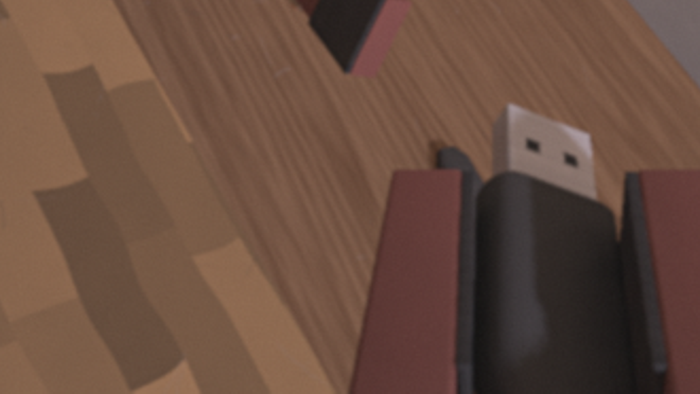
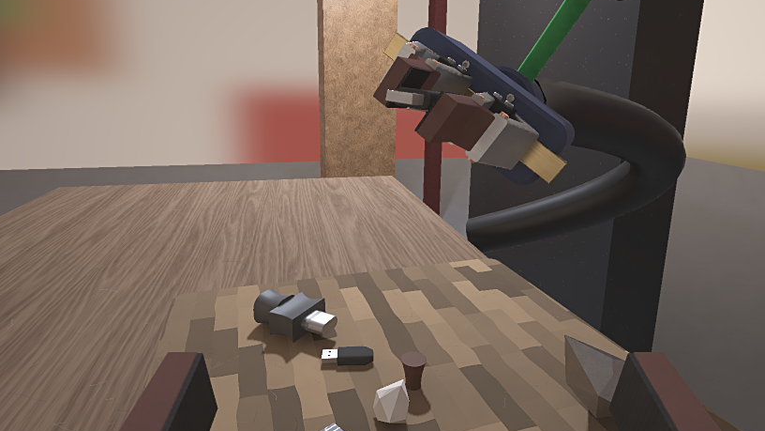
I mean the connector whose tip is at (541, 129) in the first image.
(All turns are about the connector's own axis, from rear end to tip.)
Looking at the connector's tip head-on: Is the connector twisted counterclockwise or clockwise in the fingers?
counterclockwise

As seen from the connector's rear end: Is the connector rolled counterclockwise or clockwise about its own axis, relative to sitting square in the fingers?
clockwise

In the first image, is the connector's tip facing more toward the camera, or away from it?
away

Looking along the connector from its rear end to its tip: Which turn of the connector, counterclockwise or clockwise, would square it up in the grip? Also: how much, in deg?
28° counterclockwise
